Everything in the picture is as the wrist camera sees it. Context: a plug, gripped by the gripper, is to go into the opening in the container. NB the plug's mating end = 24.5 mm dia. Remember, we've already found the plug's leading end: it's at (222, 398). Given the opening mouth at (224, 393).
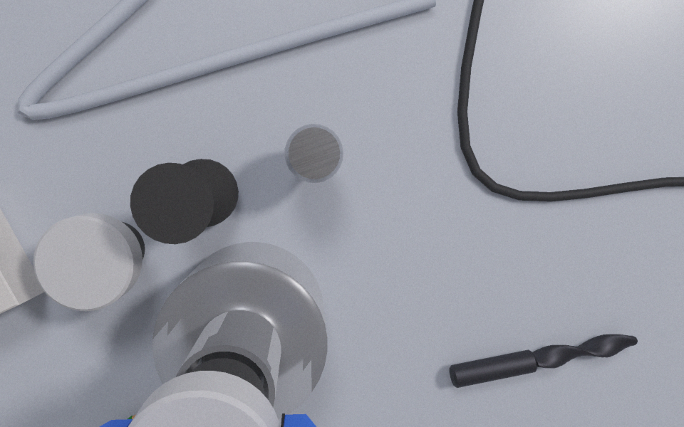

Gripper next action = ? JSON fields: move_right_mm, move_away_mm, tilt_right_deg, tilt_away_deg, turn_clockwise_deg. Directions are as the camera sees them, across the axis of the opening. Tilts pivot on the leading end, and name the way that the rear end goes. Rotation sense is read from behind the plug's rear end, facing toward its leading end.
{"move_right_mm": 0.0, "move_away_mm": 0.0, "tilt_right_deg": 0, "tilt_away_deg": 0, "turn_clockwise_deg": 0}

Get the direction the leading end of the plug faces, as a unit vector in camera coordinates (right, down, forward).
[-0.07, -0.11, 0.99]

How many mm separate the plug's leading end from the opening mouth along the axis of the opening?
2.5 mm

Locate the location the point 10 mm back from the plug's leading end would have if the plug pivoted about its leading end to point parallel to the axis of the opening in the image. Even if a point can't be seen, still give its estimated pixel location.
(216, 416)

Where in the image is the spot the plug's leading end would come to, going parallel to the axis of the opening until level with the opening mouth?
(224, 394)
